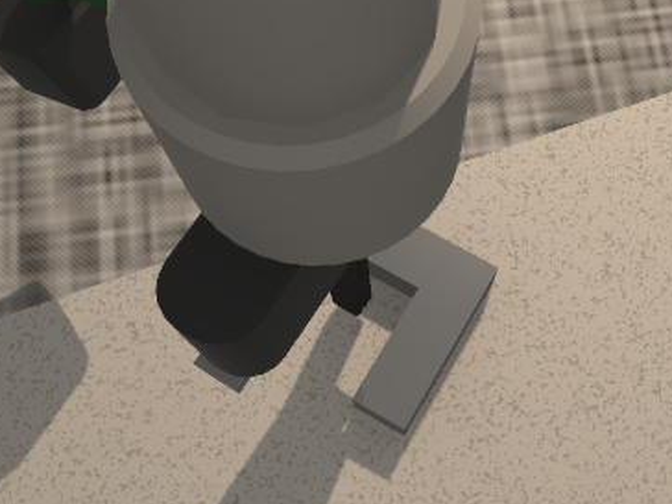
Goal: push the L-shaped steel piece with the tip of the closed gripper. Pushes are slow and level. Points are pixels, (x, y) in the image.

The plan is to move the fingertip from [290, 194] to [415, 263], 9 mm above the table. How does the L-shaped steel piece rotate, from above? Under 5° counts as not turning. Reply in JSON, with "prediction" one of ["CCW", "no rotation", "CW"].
{"prediction": "CW"}

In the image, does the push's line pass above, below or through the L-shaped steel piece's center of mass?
Above it

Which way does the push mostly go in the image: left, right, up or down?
right
